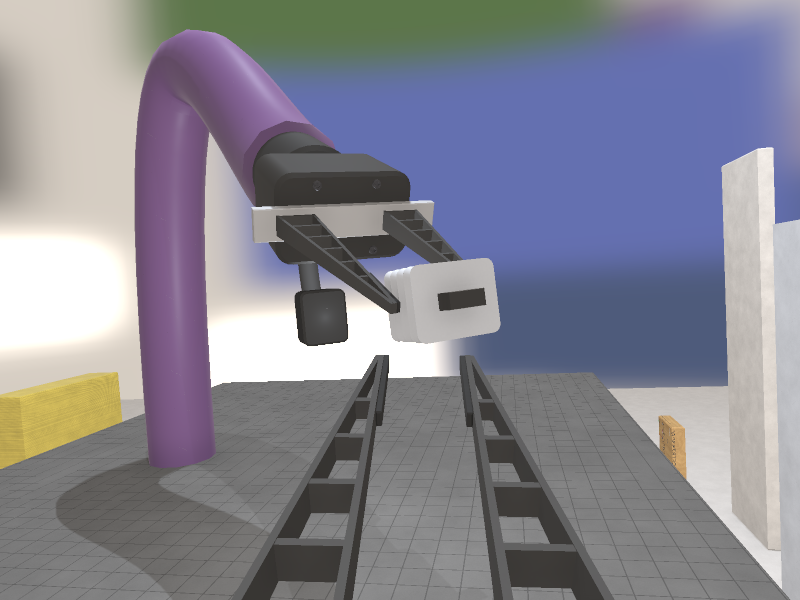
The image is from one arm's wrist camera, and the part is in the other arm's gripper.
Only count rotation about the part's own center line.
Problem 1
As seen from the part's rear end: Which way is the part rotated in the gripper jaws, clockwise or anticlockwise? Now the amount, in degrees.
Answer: 1° clockwise
